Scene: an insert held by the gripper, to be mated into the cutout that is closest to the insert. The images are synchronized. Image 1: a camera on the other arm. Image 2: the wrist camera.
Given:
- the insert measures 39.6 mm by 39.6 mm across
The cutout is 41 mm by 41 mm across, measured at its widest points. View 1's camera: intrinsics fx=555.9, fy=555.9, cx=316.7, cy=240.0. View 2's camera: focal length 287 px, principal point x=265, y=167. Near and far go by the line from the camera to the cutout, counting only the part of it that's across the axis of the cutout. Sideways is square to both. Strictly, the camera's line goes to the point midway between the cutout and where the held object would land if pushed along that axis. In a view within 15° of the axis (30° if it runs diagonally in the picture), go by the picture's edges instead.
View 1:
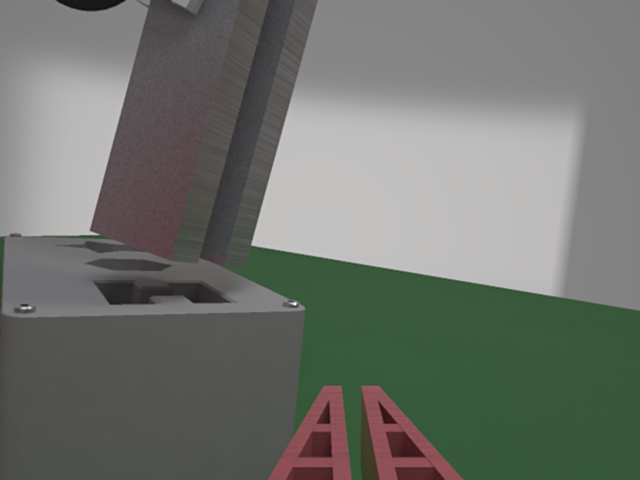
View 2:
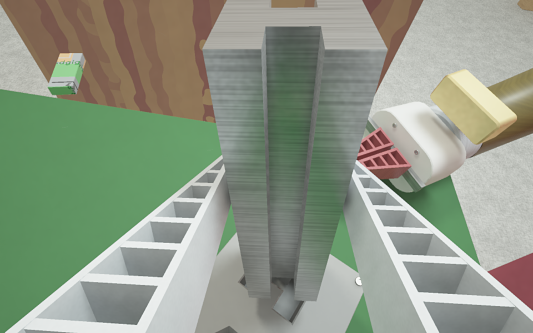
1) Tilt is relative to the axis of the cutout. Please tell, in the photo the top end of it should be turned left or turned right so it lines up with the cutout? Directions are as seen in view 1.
left

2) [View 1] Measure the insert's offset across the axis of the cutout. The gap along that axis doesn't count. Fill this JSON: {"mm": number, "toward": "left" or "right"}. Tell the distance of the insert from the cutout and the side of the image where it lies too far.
{"mm": 1.7, "toward": "right"}

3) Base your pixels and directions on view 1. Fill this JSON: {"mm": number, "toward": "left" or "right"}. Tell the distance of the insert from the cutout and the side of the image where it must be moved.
{"mm": 1.7, "toward": "left"}
